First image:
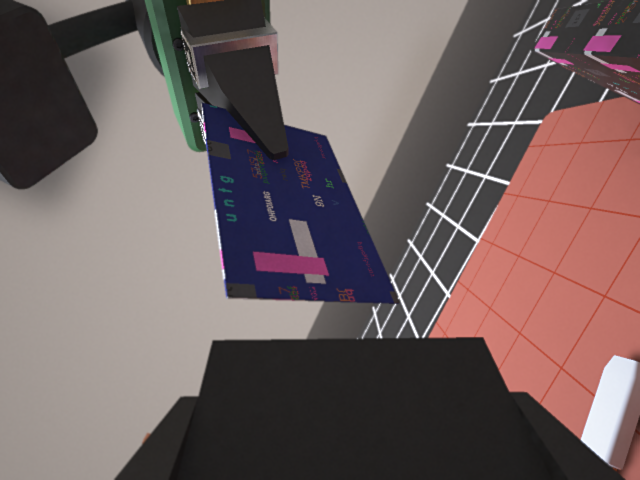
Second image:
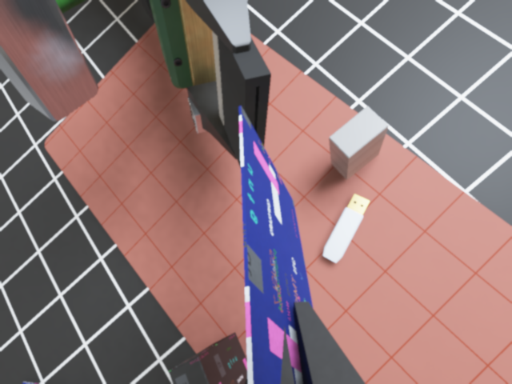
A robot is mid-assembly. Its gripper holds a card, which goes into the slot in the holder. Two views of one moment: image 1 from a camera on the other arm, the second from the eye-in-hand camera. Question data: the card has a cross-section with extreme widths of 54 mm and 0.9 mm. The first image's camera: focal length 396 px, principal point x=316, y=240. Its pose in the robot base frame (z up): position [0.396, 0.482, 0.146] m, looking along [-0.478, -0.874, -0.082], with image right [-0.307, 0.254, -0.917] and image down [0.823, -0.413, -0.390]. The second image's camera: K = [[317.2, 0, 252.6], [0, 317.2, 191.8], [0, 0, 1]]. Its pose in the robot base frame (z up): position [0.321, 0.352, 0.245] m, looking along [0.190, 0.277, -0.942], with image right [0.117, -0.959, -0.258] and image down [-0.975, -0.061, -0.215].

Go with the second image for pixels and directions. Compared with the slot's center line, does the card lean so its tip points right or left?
Right

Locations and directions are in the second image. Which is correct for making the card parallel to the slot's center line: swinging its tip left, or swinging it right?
Left

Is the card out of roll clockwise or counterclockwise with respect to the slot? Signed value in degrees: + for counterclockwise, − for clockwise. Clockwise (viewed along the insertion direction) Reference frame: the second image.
23

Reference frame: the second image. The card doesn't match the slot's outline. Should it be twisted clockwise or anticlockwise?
clockwise

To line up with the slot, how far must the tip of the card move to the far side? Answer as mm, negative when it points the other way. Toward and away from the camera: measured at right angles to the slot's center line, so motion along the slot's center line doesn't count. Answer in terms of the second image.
5.0

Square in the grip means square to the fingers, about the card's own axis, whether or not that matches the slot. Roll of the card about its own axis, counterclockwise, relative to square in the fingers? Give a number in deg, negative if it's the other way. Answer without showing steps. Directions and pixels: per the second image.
23

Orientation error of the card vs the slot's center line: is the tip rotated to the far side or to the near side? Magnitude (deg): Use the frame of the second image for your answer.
18° to the far side

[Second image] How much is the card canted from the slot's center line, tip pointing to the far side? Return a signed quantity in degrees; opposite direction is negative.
18
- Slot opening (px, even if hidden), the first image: x=347, y=352
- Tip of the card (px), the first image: x=323, y=301
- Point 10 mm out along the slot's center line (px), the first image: x=344, y=321
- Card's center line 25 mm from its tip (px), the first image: x=302, y=233
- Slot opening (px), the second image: x=255, y=135
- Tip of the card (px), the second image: x=270, y=160
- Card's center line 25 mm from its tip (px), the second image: x=276, y=209
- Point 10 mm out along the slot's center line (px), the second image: x=263, y=153
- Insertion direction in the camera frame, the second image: [-0.33, -0.82, 0.46]
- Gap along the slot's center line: 17.5 mm
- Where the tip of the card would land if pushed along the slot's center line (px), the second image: x=255, y=127
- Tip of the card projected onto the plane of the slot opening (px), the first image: x=325, y=352
